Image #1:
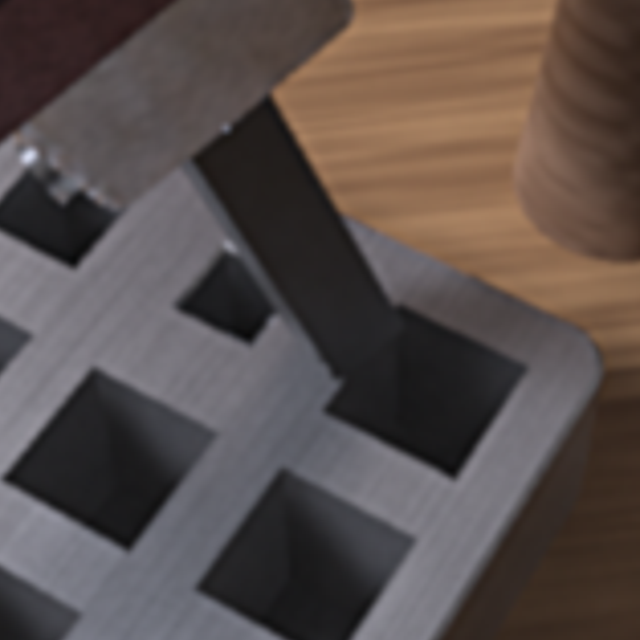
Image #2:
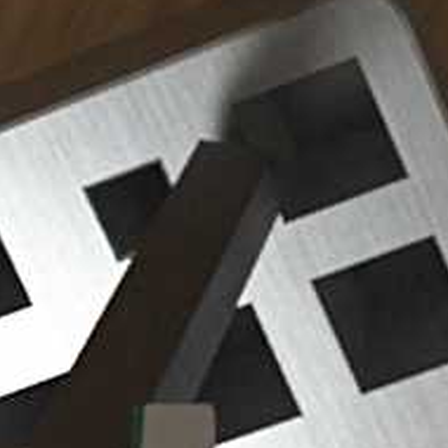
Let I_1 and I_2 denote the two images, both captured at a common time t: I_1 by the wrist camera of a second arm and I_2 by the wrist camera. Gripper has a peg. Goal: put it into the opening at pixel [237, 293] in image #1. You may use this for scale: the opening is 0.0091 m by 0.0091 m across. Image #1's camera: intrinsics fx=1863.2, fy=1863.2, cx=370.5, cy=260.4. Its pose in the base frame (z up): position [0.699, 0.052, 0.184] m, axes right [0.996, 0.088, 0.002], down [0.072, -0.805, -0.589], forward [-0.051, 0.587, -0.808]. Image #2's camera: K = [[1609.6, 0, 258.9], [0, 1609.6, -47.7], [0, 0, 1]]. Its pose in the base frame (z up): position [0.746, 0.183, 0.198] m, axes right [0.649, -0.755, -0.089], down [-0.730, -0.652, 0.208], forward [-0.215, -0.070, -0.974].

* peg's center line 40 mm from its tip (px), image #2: [111, 426]

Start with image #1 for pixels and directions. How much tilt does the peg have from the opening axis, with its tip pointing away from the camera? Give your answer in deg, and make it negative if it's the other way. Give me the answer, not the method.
-2
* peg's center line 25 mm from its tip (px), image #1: [255, 180]
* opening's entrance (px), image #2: [138, 210]
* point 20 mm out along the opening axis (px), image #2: [107, 281]
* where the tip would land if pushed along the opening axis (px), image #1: [347, 345]
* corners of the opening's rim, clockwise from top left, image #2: [87, 189], [158, 162], [190, 231], [119, 258]

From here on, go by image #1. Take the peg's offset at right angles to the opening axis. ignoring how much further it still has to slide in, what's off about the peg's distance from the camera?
it's too close

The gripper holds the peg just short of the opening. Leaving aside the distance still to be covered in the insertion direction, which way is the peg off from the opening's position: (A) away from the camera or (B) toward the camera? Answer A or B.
B

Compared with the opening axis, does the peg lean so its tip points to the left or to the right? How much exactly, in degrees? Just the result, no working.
right, 19°

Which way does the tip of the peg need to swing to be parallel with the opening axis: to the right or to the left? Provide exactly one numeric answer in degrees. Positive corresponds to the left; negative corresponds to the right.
19

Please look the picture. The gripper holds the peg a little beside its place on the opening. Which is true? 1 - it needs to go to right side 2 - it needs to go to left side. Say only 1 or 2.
2
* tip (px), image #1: [347, 329]
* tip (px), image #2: [239, 177]
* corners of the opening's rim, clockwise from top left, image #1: [225, 245], [297, 281], [250, 343], [177, 306]
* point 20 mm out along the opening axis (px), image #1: [226, 173]
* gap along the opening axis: 3.1 mm

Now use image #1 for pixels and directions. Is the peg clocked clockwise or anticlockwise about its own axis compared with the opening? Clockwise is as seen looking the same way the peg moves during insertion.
clockwise

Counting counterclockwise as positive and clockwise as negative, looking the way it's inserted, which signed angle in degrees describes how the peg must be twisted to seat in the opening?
24°
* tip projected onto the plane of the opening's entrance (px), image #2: [242, 167]
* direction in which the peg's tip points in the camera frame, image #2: [0.28, -0.45, 0.85]
